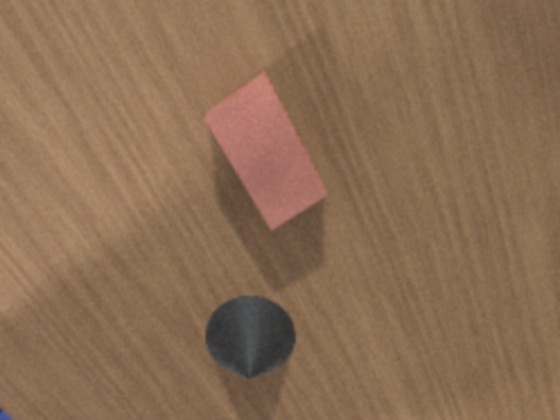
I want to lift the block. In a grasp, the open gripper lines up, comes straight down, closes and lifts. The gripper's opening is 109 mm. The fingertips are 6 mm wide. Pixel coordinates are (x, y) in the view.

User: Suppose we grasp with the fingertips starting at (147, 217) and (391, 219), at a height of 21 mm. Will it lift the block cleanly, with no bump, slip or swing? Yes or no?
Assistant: No
